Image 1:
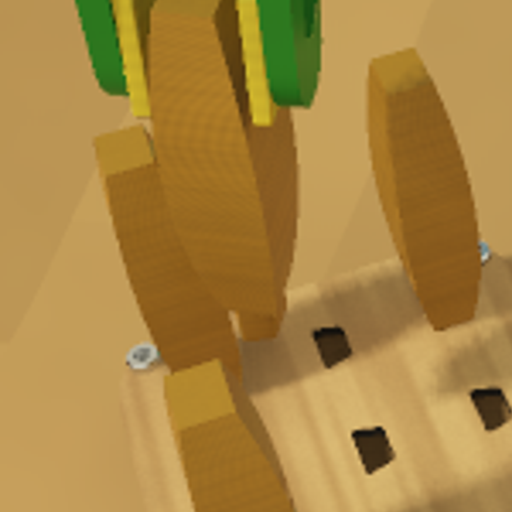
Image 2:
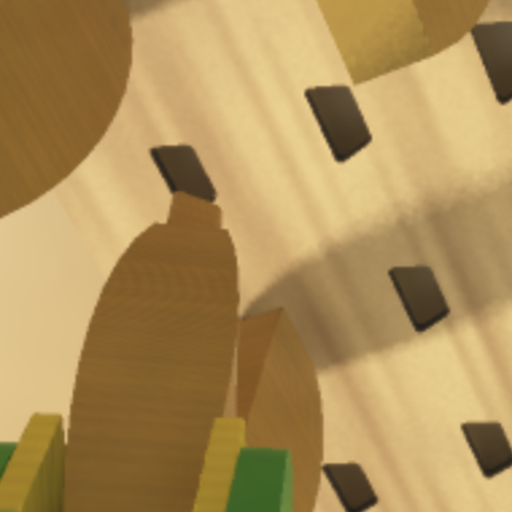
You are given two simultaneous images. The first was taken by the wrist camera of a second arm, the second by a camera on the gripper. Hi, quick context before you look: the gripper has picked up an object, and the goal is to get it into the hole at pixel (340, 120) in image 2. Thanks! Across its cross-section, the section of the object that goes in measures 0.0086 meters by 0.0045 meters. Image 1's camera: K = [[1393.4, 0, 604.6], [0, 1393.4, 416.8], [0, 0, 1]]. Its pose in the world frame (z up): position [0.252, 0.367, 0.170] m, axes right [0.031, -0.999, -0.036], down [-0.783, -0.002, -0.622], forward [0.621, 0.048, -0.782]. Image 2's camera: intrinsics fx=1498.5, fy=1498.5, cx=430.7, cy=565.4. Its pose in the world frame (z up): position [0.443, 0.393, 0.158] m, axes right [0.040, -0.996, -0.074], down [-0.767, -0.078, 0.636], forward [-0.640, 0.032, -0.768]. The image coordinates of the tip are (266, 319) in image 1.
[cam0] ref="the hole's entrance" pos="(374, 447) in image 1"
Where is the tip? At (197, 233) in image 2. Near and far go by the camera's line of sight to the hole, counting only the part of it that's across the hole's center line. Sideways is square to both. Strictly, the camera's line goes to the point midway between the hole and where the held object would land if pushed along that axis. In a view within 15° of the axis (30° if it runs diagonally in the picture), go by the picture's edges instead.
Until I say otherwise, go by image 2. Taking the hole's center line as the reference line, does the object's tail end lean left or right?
Right

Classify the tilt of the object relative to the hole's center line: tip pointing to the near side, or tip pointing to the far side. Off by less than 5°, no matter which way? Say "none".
none

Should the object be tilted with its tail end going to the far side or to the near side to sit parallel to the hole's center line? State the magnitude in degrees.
0.6° to the near side

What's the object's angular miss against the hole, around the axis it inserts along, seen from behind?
28.9 degrees clockwise

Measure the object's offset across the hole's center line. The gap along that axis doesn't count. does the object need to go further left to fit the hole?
no

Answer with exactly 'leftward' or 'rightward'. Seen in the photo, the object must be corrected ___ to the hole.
rightward
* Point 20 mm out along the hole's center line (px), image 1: (349, 360)
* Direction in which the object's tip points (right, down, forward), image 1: [-0.05, 0.58, 0.81]
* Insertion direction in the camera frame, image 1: [0.04, 0.62, 0.78]
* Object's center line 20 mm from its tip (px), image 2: (173, 356)
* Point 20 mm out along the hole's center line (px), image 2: (315, 205)
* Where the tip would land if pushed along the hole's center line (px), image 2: (248, 111)
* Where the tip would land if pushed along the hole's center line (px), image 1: (308, 445)

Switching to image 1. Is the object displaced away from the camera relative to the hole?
Yes

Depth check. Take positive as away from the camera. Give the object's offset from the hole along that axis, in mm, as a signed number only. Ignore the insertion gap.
+4.0
